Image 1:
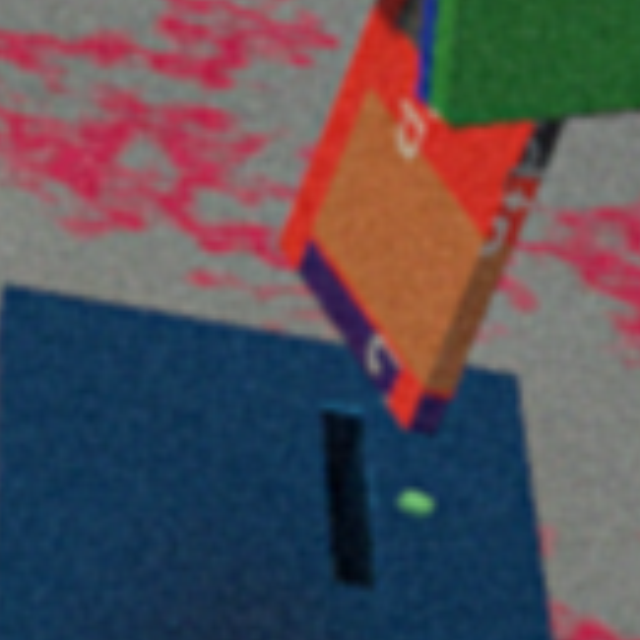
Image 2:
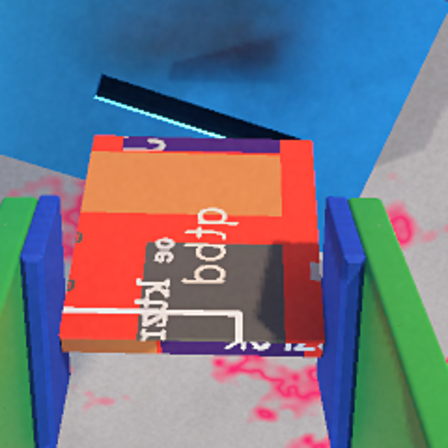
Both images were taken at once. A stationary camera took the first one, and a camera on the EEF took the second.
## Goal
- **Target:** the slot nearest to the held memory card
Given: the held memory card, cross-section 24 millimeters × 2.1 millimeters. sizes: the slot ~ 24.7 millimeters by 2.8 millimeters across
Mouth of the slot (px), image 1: [348, 494]
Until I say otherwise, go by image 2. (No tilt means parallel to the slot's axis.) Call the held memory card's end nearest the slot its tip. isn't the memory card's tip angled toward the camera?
yes
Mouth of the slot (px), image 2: [199, 118]
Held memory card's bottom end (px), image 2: [203, 144]
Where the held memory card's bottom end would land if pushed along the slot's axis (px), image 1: [317, 488]
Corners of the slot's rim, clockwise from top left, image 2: [102, 75], [299, 139], [291, 159], [95, 96]
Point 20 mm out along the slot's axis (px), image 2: [196, 200]
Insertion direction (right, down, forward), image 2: [-0.02, -0.58, 0.81]
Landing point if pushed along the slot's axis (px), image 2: [204, 103]
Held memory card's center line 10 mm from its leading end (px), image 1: [409, 203]
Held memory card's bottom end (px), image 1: [353, 339]
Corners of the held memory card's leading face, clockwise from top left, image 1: [276, 247], [304, 252], [434, 437], [405, 432]
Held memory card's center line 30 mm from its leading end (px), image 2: [192, 332]
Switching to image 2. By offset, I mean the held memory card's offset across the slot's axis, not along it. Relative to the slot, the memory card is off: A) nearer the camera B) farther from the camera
A
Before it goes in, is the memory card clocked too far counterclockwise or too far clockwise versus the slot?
counterclockwise
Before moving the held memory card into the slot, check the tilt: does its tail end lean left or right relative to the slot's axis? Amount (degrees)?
Left, 0.9°
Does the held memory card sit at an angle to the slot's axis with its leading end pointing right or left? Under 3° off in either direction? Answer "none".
none
